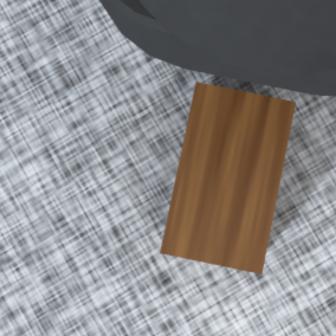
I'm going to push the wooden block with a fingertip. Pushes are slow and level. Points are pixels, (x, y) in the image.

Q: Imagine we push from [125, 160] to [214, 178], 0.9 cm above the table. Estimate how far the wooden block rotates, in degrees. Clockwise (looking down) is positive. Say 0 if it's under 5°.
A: 0
